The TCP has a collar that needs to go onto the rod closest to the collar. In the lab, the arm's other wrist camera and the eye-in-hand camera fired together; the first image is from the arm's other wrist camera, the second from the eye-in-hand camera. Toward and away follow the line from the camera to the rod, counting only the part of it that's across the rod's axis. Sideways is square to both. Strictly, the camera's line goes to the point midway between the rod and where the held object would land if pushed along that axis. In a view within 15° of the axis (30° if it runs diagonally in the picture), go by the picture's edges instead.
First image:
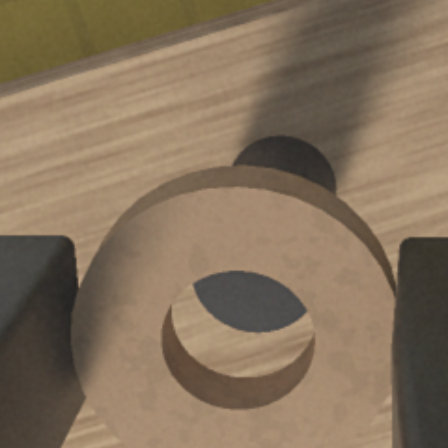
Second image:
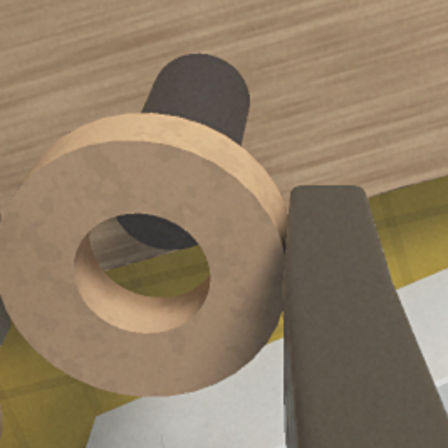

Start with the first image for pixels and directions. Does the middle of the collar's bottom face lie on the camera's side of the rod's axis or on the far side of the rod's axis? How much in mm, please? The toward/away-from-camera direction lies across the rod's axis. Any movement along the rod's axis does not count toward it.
Far side, 0.1 mm
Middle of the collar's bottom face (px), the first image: [245, 311]
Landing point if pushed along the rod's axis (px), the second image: [169, 197]
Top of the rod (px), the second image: [168, 198]
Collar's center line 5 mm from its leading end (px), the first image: [241, 330]
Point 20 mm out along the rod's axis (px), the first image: [236, 342]
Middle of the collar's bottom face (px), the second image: [155, 241]
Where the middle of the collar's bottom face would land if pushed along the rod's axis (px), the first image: [256, 273]
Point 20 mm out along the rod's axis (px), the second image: [143, 277]
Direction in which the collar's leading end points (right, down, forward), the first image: [-0.15, -0.32, 0.94]
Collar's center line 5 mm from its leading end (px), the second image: [147, 261]
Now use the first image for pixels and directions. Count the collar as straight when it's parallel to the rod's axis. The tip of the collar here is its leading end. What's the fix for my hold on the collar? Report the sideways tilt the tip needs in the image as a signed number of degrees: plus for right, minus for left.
2°
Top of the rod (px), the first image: [256, 273]
